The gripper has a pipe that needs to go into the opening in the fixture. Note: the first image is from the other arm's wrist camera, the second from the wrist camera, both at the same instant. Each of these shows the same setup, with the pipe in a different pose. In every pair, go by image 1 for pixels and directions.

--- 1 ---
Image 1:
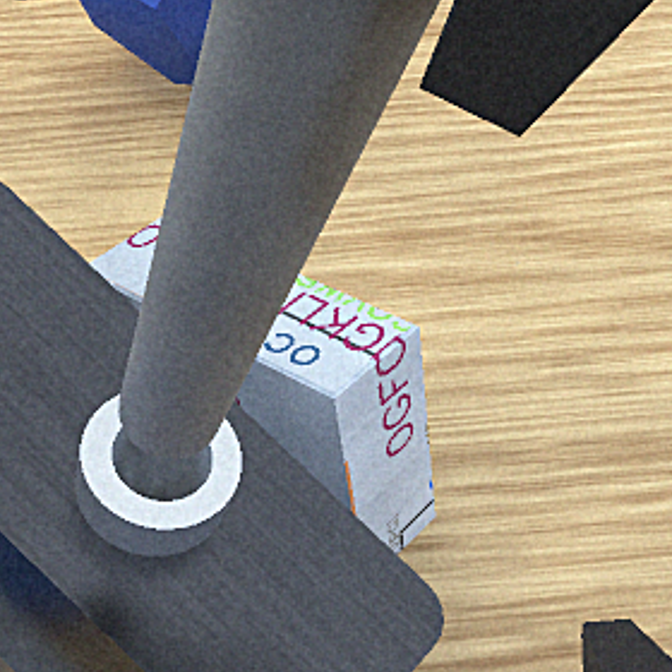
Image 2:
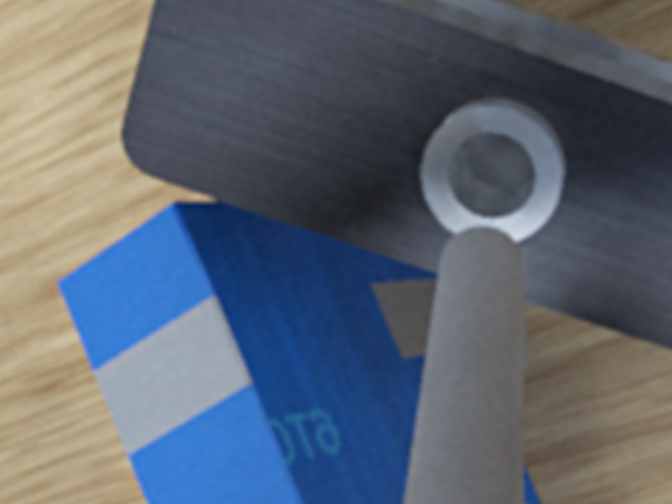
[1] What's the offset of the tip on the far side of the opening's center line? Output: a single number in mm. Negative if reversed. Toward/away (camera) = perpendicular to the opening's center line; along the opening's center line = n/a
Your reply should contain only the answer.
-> -7.1
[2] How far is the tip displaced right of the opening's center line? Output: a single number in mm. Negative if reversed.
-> -0.7
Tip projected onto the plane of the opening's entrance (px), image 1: [141, 505]

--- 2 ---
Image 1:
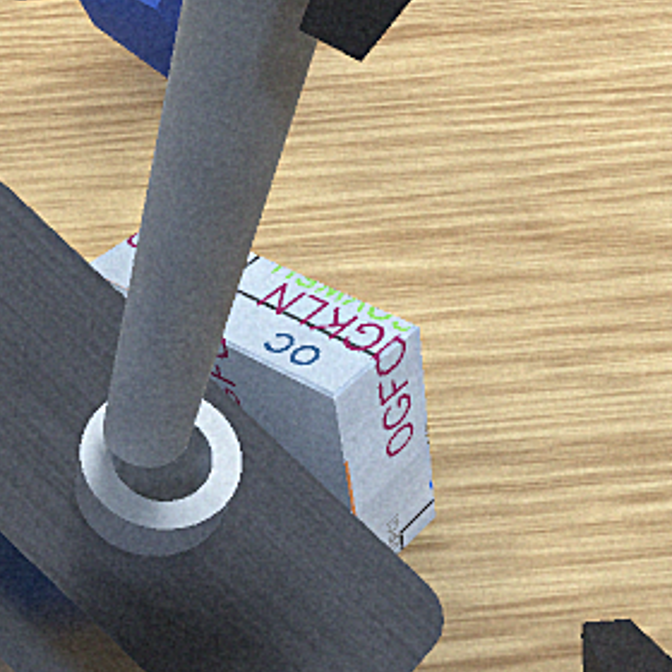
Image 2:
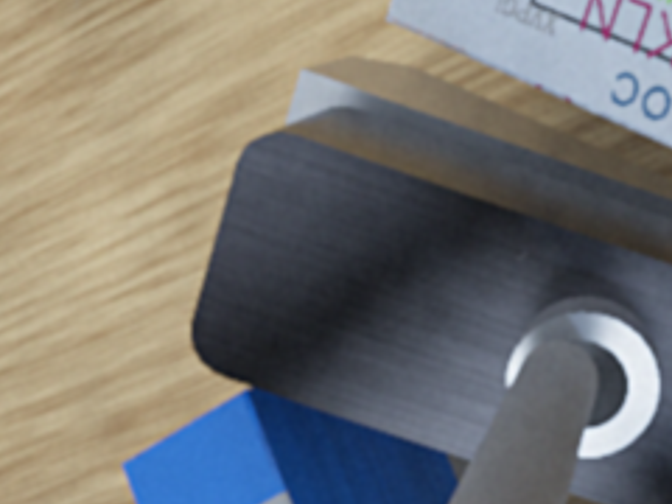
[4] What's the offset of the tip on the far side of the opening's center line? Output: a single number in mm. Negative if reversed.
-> 1.9
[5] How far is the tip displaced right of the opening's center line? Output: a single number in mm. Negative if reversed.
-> -2.7
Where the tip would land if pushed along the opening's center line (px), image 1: [145, 436]

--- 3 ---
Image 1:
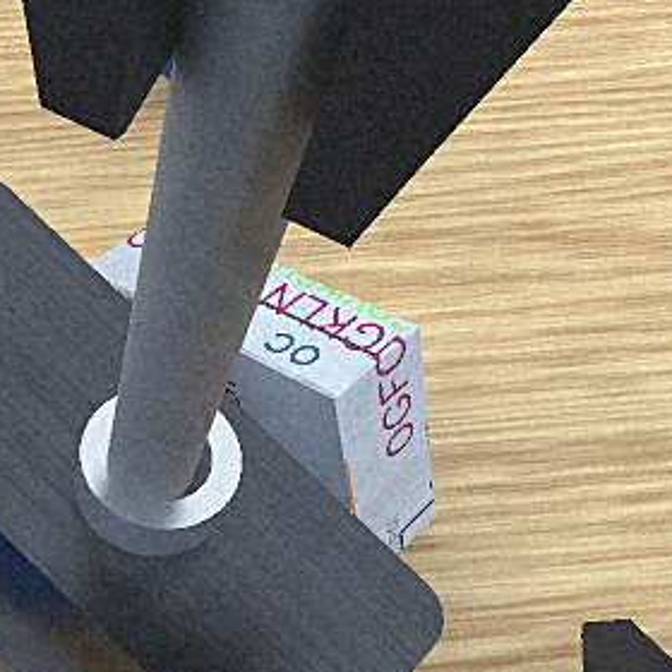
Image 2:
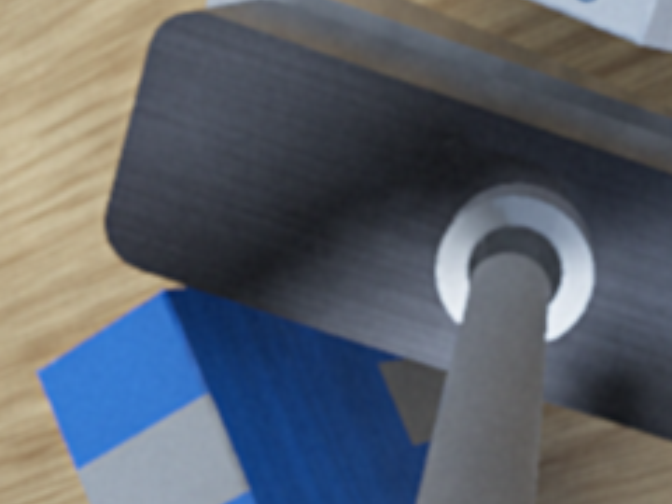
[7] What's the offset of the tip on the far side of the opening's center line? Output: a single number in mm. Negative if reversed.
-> -2.1
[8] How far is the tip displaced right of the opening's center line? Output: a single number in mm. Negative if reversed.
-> -1.1
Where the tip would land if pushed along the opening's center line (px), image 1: [149, 468]
